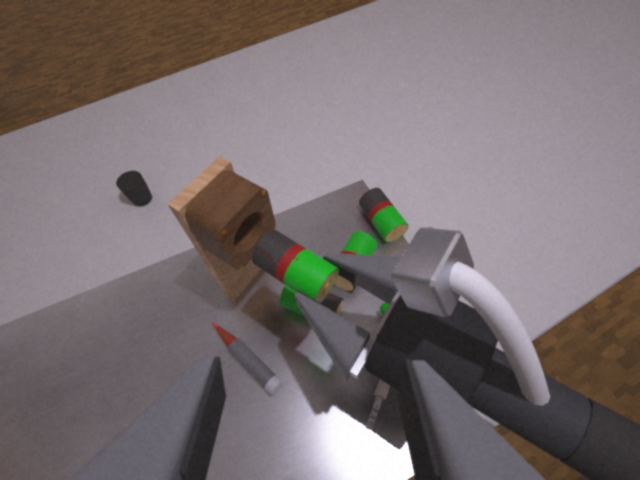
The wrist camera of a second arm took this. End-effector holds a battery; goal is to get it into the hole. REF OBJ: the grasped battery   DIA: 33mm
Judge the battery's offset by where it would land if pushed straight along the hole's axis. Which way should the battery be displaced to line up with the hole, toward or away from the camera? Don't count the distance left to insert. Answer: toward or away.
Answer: toward

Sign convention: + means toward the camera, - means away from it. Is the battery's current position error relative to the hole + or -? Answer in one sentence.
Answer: The error is -.

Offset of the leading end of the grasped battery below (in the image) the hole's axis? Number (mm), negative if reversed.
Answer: 4

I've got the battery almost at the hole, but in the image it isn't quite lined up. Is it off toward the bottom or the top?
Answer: bottom

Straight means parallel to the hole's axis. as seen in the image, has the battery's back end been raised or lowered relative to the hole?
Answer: it's been lowered.

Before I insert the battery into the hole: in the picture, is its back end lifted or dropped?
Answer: Dropped

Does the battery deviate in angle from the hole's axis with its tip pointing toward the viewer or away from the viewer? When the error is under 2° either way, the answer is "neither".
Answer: neither
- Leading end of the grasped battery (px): (265, 247)
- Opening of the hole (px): (249, 232)
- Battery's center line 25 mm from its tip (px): (289, 262)
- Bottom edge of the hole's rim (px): (238, 250)
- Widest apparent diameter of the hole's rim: 41 px
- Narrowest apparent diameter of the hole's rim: 20 px
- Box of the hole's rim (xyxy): [235, 213, 263, 250]
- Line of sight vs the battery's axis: 65°
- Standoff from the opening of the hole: 16 mm
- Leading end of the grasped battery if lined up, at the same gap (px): (264, 241)
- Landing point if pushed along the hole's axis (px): (250, 238)
